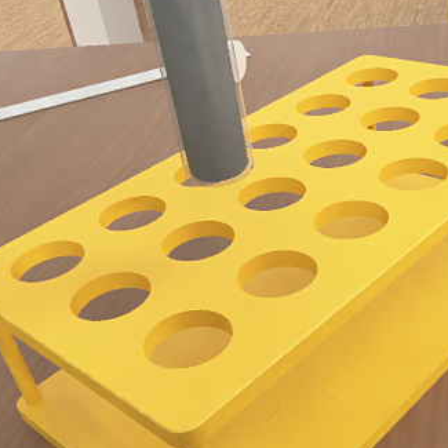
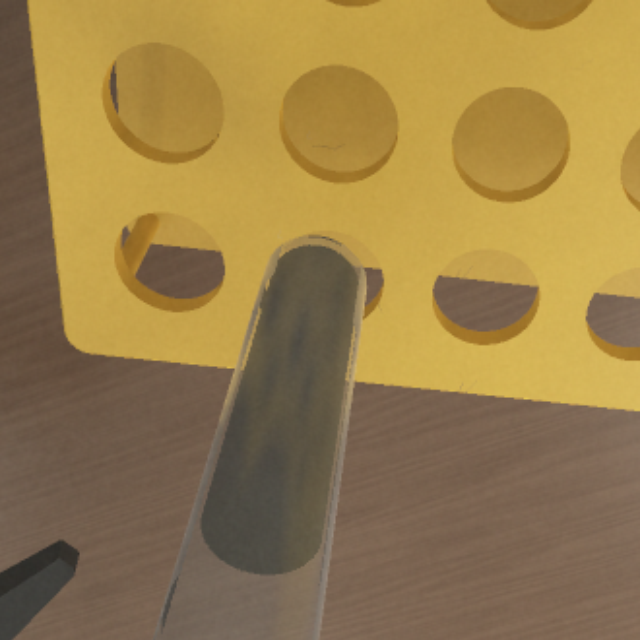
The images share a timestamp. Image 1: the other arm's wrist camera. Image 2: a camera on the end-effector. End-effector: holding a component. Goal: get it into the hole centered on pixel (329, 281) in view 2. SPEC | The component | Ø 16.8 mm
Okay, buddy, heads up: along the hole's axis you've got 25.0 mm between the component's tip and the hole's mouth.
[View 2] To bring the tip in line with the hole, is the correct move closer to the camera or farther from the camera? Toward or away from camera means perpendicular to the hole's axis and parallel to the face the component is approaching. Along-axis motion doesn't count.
farther
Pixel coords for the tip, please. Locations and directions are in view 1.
(220, 172)
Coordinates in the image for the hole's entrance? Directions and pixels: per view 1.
(276, 272)
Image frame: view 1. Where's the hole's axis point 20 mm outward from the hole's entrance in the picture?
(265, 202)
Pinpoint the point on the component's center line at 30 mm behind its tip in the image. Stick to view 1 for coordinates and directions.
(194, 45)
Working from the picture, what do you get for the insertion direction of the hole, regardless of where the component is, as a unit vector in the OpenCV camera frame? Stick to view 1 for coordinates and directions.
[0.13, 0.78, 0.61]
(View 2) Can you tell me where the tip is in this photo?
(316, 279)
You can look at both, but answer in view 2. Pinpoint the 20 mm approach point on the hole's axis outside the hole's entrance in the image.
(318, 335)
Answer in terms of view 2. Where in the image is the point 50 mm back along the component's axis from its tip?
(275, 466)
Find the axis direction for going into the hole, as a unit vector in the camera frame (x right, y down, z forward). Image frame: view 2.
[0.01, -0.61, 0.79]
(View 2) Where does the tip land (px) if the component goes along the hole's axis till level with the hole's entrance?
(330, 215)
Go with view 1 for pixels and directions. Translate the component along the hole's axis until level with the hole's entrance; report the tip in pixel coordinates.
(238, 258)
